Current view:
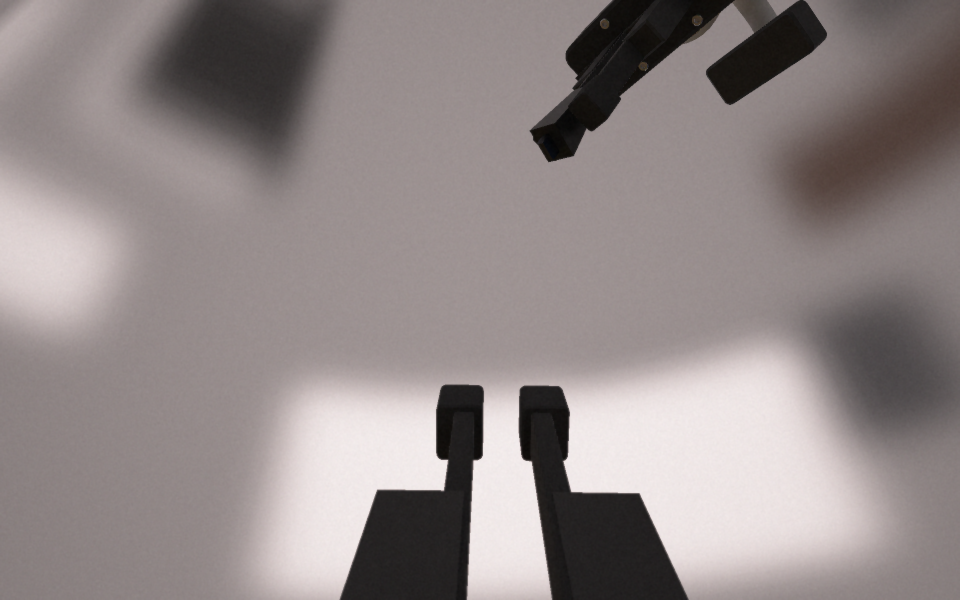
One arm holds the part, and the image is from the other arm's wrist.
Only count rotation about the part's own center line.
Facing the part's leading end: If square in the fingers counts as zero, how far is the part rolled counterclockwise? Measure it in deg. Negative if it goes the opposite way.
-19

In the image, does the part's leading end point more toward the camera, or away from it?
Toward

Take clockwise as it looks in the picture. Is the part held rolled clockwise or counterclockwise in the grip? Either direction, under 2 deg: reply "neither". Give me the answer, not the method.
Clockwise

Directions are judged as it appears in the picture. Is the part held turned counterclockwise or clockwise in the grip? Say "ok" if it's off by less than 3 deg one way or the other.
Clockwise
